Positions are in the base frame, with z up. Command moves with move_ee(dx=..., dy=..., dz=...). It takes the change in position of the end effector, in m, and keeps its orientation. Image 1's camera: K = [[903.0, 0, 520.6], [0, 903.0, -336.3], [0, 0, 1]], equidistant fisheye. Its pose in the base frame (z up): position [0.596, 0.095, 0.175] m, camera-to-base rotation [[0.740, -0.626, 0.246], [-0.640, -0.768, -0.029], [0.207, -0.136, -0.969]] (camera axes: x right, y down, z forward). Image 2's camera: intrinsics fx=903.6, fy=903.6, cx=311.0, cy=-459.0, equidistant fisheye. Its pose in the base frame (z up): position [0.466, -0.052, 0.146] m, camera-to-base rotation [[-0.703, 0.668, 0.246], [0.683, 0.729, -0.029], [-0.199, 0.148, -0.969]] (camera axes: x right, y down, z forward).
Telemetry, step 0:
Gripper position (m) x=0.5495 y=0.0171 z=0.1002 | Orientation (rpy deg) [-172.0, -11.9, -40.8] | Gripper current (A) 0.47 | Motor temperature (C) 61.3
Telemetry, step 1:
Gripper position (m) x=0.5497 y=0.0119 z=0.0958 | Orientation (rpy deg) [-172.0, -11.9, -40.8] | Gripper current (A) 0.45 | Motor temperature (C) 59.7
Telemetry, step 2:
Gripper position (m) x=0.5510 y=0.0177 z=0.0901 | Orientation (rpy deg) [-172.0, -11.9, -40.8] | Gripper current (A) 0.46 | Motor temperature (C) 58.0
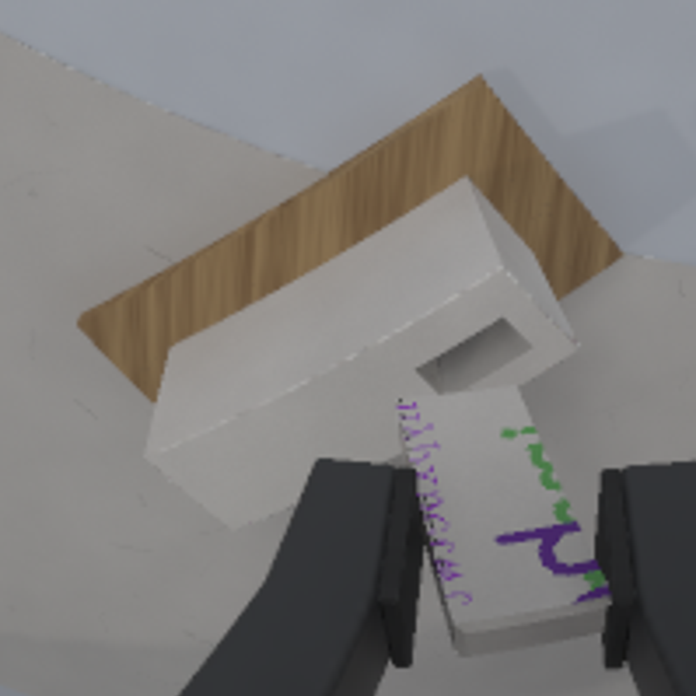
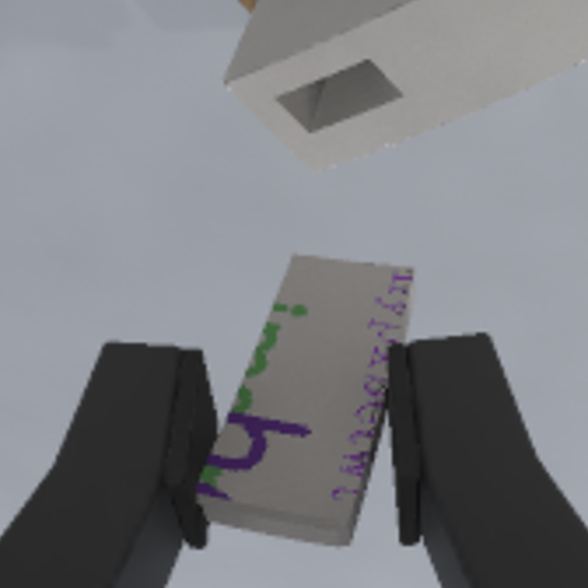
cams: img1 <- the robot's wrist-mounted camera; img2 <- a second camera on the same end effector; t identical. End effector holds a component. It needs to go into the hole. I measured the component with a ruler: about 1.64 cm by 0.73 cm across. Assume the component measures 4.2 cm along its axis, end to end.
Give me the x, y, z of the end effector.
x=0.5510 y=0.0177 z=0.0901
